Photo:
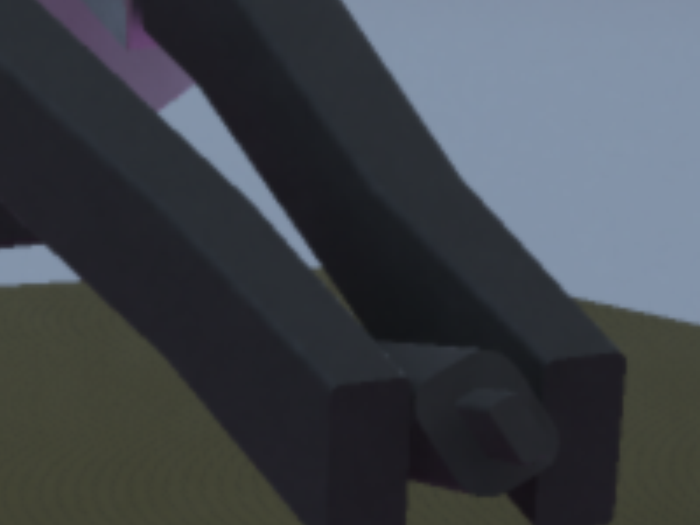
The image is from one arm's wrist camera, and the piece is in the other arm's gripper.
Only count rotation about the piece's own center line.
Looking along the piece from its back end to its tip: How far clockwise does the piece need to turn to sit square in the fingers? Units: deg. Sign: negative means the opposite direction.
-22
